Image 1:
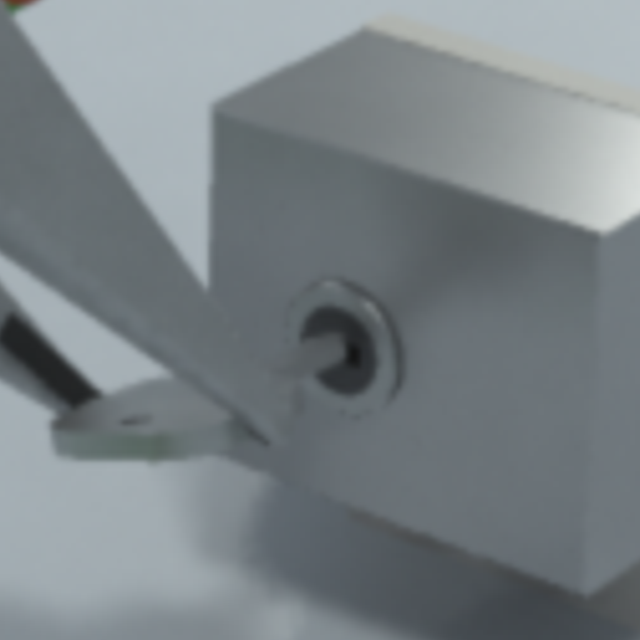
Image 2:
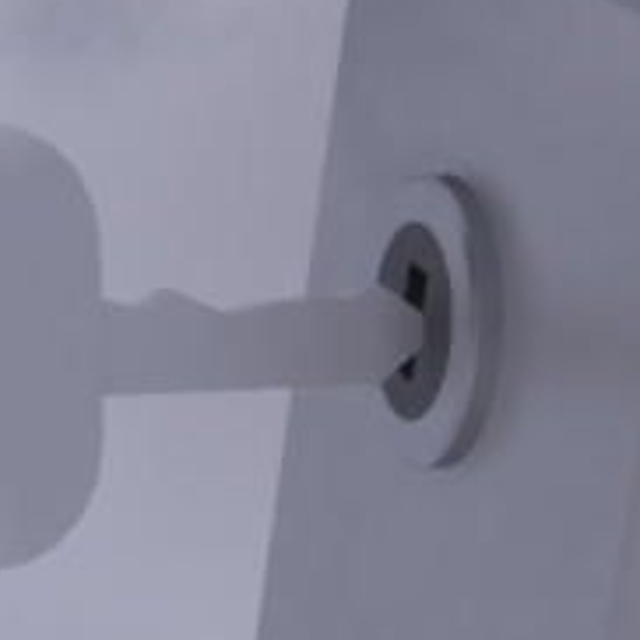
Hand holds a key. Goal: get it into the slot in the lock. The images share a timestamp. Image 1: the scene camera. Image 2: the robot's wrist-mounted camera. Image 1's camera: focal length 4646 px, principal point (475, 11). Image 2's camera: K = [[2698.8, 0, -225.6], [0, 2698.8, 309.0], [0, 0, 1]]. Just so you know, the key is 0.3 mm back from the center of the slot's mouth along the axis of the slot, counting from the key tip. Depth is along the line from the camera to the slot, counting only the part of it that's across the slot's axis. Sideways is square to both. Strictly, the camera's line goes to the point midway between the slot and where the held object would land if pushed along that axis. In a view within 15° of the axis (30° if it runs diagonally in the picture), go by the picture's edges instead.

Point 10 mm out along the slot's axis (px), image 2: (256, 317)
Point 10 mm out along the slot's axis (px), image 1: (291, 378)
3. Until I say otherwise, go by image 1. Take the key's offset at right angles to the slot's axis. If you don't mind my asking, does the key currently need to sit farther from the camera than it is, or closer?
farther
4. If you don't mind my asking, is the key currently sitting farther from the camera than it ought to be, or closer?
closer
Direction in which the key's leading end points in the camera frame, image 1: [0.55, -0.20, 0.81]
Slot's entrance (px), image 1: (338, 350)
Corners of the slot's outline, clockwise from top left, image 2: (410, 259), (429, 275), (412, 383), (393, 366)
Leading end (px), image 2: (414, 328)
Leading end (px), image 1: (338, 342)
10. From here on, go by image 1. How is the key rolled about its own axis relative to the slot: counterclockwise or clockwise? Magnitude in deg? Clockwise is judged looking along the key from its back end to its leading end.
Counterclockwise, 16°
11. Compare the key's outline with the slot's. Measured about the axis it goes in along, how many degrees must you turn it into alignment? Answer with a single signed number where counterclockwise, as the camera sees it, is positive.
-16 degrees
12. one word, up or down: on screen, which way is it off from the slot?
up
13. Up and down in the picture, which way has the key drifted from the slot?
Up
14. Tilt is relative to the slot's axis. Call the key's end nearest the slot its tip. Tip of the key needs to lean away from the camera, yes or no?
No
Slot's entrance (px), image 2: (411, 321)
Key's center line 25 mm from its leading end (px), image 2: (27, 344)
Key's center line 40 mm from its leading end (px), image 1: (147, 430)
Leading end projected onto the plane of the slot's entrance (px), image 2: (418, 328)
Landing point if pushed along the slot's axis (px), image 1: (339, 342)
